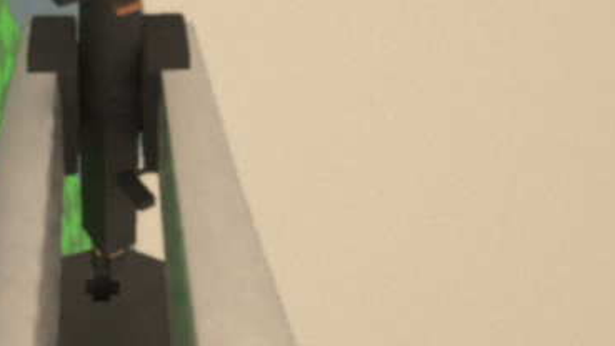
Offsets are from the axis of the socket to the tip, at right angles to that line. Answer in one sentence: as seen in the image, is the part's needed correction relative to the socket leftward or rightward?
Its needed correction is leftward.
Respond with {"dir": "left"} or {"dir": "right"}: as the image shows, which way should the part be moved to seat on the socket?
{"dir": "left"}
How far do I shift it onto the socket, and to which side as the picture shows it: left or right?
1 mm to the left
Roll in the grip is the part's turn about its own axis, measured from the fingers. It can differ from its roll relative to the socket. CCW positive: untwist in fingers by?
-29°
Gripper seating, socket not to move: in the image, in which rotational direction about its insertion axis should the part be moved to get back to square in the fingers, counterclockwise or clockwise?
Clockwise
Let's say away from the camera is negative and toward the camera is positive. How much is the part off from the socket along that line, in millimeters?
+1 mm
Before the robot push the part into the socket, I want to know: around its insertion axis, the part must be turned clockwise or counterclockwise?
Clockwise
